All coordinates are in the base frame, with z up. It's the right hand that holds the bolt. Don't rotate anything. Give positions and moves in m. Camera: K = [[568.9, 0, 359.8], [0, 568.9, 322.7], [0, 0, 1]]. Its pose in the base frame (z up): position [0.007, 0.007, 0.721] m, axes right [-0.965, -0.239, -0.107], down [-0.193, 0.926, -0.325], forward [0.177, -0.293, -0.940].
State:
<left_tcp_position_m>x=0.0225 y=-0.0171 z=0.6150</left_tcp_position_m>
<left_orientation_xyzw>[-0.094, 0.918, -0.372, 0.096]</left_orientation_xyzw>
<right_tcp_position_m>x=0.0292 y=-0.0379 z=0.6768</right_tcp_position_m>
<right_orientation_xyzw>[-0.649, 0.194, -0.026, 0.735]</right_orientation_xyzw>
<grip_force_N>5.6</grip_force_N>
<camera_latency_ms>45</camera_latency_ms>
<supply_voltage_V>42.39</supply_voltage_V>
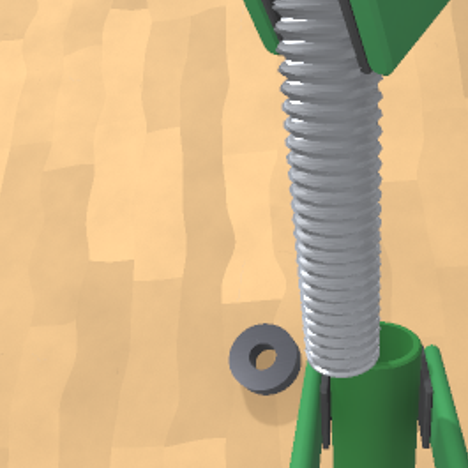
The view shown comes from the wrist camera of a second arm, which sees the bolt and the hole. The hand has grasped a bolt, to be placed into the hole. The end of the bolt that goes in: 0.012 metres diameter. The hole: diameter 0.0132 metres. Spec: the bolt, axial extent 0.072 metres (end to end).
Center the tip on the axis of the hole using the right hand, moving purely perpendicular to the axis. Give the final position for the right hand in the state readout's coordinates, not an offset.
x=0.0258 y=-0.0443 z=0.6713
